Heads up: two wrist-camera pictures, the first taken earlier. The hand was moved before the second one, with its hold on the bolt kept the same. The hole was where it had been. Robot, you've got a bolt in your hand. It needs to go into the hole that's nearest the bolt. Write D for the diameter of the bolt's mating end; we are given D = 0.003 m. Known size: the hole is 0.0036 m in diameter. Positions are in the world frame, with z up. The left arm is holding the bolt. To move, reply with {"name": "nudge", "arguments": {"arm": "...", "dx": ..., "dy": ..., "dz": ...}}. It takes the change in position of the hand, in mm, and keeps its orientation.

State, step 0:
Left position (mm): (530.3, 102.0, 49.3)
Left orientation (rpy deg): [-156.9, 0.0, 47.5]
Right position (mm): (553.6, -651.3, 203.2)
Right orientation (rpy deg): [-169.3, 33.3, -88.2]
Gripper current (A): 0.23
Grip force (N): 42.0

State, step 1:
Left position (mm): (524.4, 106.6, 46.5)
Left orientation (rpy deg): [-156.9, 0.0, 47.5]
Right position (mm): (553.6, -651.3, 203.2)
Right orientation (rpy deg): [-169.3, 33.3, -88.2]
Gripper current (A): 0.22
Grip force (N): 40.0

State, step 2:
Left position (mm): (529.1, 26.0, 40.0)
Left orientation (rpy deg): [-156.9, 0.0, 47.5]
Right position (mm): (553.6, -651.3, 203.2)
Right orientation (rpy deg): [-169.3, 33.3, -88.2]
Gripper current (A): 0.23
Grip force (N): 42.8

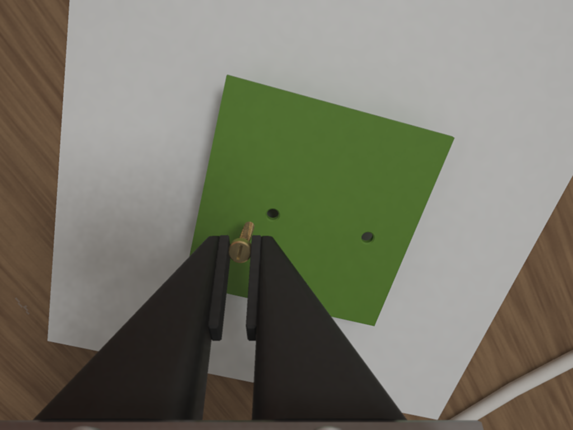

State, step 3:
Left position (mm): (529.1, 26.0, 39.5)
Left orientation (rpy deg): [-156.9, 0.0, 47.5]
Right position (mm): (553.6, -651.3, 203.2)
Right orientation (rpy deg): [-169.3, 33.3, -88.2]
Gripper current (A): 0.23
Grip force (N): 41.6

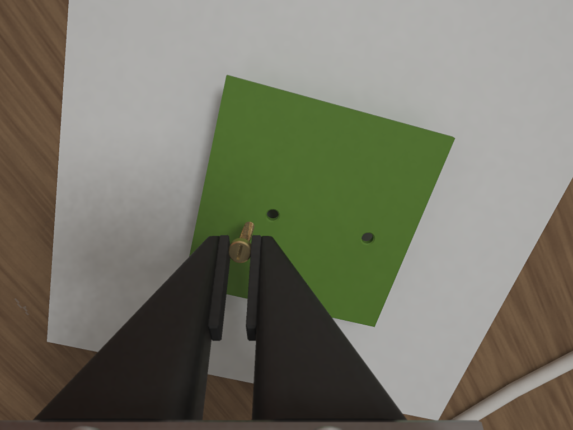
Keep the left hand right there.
{"name": "nudge", "arguments": {"arm": "left", "dx": 0.0, "dy": 0.0, "dz": 0.0}}
